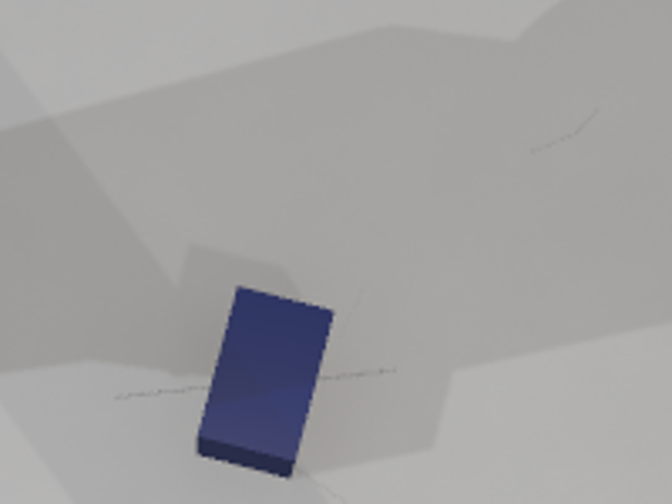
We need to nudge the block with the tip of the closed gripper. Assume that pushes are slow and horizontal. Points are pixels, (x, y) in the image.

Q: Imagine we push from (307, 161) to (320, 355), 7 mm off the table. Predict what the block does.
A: It slides, and turns clockwise by about 15° (seen from above).
